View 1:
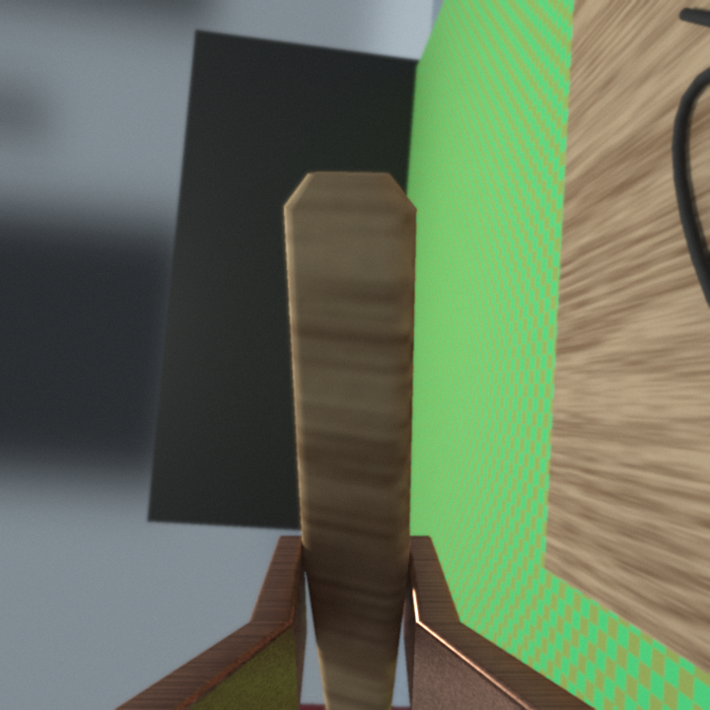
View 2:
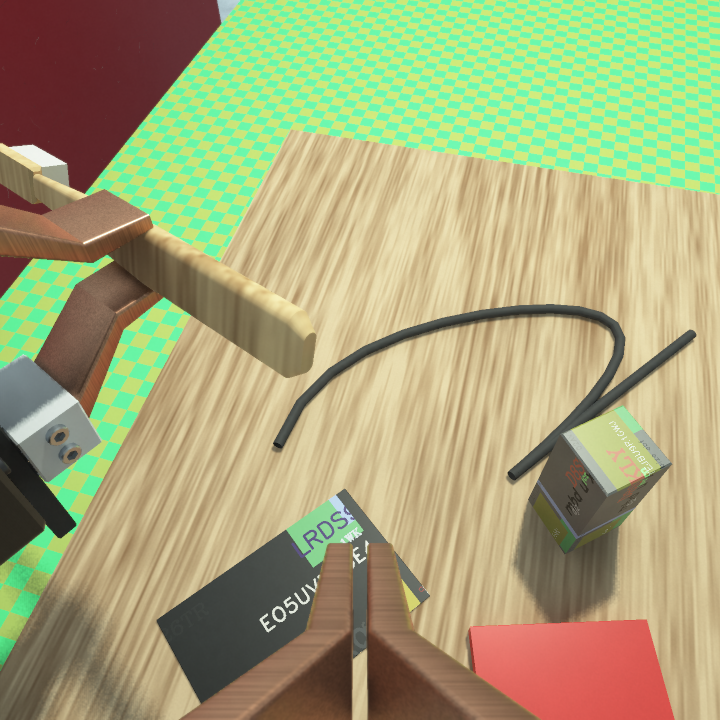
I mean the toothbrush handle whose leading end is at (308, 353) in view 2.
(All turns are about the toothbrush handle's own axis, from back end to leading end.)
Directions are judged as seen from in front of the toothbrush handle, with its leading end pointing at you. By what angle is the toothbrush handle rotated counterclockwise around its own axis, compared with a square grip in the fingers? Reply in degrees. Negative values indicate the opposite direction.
-19
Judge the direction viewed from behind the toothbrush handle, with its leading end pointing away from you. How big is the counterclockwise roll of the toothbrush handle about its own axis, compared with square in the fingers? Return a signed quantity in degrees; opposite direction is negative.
19
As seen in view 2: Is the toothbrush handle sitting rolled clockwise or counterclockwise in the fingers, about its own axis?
clockwise
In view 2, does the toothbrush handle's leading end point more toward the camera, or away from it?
toward
